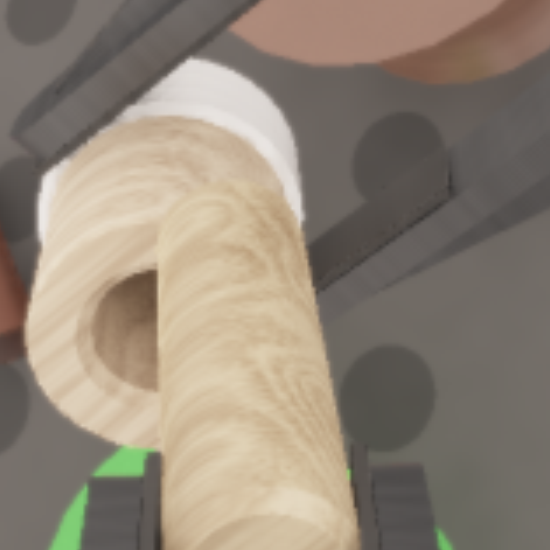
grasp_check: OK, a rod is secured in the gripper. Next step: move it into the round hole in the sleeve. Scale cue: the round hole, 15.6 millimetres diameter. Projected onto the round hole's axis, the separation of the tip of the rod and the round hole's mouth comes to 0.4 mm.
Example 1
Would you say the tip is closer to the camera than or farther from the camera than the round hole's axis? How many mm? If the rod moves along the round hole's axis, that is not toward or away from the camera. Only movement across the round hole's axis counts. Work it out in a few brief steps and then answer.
Tip at (229, 238), round hole at (163, 339)
Gap along the axis ≈ 0.4 mm
Pushed straight in, it lands at (229, 236)
Its miss has a component of 103.9 px closer to the camera
Scale that way ≈ 8.2 px/mm
Offset = 103.9 / 8.2 = 12.7 mm
Final answer: 12.7 mm closer
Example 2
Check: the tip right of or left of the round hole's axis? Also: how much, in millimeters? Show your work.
Tip at (229, 238), round hole at (163, 339)
Gap along the axis ≈ 0.4 mm
Pushed straight in, it lands at (229, 236)
Its miss has a component of 62.6 px right
Scale that way ≈ 9.46 px/mm
Offset = 62.6 / 9.46 = 6.6 mm
Final answer: 6.6 mm right
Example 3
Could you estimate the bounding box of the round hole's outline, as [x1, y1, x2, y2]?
[91, 276, 235, 399]
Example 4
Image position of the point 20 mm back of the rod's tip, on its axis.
(240, 339)
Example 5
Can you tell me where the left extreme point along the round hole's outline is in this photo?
(90, 337)
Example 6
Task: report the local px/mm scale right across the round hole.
9.4
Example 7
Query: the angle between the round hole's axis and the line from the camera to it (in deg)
32
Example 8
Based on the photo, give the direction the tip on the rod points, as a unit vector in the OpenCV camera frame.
[-0.12, -0.41, 0.90]
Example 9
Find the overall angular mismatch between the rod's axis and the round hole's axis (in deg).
3
